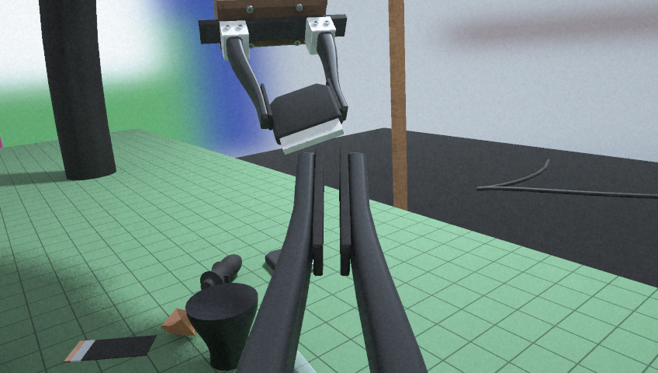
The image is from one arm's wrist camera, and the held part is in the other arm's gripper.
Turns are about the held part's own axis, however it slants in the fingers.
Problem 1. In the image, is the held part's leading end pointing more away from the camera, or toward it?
Toward
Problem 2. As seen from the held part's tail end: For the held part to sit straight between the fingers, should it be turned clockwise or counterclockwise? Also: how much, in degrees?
18° counterclockwise
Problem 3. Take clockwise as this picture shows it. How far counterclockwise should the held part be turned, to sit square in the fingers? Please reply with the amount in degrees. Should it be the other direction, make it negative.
-18
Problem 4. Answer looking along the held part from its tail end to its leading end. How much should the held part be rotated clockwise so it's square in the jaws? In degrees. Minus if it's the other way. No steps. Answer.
-18
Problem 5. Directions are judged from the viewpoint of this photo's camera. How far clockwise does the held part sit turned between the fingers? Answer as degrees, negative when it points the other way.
-18
